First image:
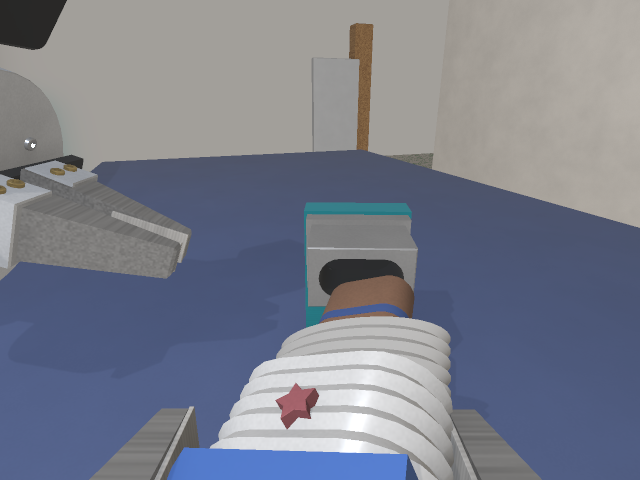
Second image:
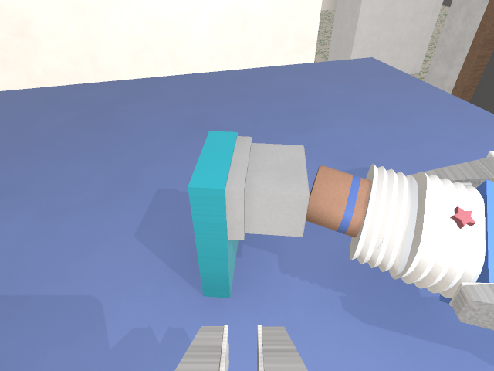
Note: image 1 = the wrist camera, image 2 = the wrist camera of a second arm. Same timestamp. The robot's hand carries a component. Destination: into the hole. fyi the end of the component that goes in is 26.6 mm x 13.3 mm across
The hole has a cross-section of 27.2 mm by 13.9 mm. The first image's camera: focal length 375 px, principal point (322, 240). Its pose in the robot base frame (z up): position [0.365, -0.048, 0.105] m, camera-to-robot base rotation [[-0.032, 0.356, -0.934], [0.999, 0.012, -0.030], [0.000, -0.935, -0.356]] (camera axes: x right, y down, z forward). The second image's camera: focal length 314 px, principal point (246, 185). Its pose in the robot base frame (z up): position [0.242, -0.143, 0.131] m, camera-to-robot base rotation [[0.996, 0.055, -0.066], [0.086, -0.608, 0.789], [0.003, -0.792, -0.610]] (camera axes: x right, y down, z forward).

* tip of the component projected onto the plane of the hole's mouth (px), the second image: (302, 191)
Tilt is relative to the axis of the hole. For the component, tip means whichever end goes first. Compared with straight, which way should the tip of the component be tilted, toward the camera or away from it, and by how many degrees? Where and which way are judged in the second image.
Toward the camera, 6°
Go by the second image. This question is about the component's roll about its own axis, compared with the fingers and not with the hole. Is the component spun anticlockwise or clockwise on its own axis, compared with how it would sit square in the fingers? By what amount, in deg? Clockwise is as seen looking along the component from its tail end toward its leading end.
anticlockwise, 22 degrees
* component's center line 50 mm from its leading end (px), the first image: (330, 443)
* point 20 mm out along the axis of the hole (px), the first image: (365, 312)
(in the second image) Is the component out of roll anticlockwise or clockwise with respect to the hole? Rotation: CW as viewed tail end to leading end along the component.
anticlockwise
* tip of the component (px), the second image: (311, 191)
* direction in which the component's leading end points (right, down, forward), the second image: [-0.93, -0.31, 0.17]
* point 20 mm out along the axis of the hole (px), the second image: (353, 191)
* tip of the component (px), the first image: (371, 295)
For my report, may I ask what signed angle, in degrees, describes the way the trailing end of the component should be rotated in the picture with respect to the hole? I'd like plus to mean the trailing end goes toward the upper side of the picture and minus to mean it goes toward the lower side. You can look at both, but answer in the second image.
+15°
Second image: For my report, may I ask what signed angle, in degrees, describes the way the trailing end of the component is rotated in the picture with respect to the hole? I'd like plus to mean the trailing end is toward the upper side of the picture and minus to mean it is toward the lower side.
-15°
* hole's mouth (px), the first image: (361, 279)
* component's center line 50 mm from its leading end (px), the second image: (432, 231)
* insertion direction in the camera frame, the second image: [-1.00, -0.05, 0.07]
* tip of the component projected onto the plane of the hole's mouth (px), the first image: (370, 289)
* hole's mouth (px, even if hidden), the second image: (303, 188)
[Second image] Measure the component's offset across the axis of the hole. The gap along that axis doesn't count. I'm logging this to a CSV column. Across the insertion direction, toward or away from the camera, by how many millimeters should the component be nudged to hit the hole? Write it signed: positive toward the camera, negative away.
4.9
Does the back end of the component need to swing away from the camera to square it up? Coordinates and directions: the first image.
No
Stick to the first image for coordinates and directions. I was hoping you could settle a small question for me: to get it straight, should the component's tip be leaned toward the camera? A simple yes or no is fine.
No
